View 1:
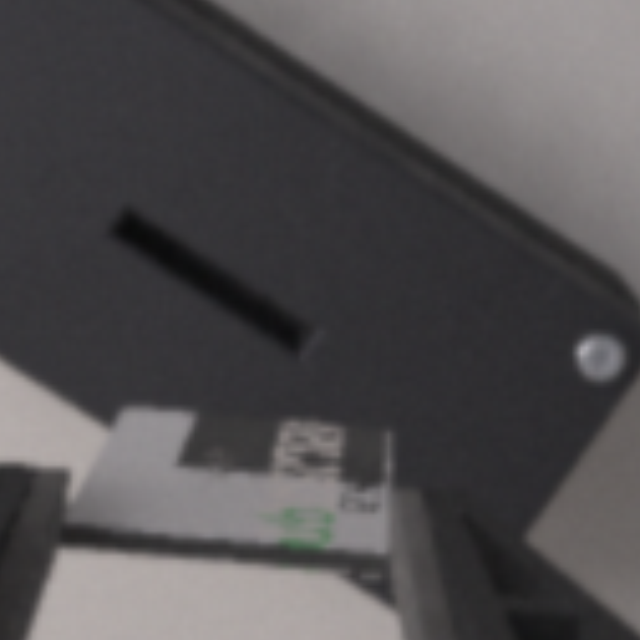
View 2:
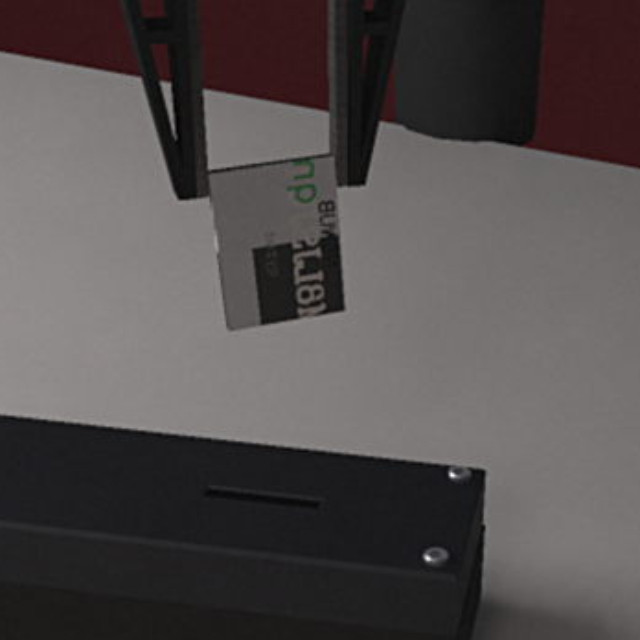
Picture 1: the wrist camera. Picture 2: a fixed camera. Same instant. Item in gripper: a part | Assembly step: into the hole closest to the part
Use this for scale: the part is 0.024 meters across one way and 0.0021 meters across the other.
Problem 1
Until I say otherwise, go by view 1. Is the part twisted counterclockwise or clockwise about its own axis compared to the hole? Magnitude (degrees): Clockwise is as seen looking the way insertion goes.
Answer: counterclockwise, 29.3°
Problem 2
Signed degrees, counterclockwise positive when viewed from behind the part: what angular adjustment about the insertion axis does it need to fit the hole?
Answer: -29.3
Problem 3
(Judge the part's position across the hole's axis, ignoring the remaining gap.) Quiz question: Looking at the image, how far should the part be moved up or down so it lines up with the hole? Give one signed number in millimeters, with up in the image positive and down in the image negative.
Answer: +4 mm
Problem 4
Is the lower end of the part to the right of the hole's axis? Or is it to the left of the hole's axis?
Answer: right
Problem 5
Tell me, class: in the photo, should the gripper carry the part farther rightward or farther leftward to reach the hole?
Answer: It should carry it farther leftward.
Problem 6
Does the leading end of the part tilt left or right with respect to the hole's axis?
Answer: right
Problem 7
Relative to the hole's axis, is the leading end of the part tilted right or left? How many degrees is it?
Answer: right, 3.1°
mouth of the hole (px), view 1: (214, 283)
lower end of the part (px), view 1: (257, 429)
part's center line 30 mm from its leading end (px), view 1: (225, 541)
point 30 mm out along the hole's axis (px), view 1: (200, 351)
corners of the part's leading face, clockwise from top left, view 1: (125, 406), (390, 429), (388, 452), (123, 429)
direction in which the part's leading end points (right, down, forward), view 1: [0.01, -0.11, 0.99]
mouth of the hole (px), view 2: (262, 496)
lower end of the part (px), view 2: (286, 319)
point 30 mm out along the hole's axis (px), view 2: (256, 375)
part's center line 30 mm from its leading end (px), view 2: (271, 173)
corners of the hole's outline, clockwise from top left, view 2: (208, 486), (321, 499), (317, 507), (204, 494)
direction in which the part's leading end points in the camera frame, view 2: [0.01, 0.81, 0.59]
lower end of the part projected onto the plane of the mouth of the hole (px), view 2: (293, 500)
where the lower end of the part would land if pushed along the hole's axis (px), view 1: (266, 316)
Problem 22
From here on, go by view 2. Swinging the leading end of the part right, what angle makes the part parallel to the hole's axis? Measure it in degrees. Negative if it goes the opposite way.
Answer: -3.3
